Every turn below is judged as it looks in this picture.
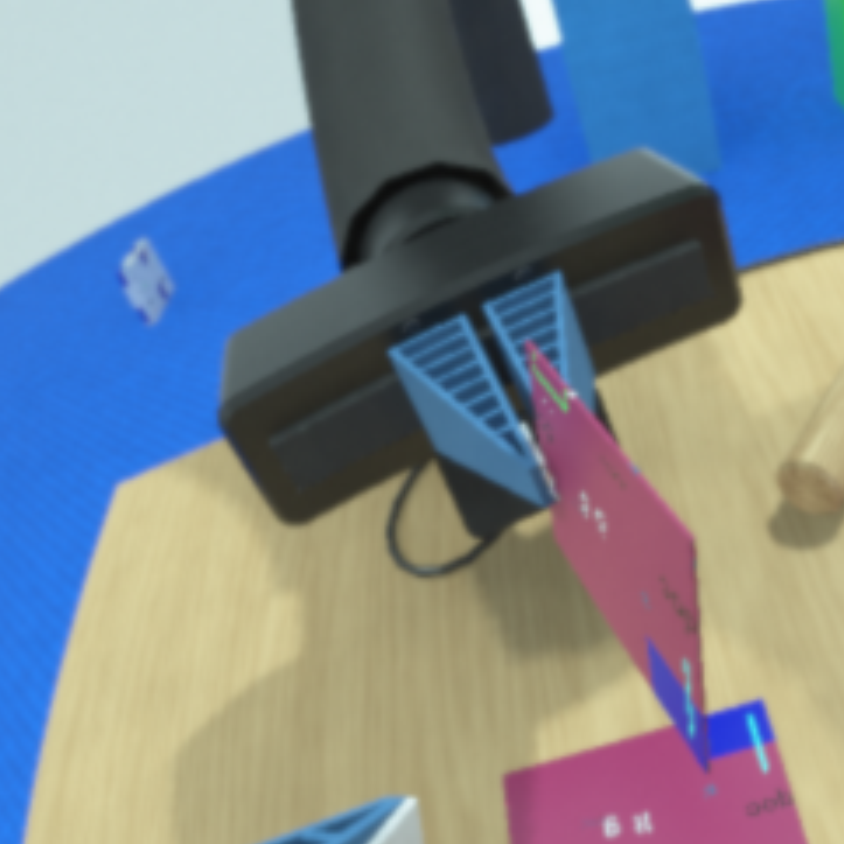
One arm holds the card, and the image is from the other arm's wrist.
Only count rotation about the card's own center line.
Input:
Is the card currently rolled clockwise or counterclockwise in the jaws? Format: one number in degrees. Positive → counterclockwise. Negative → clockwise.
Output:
-12.4
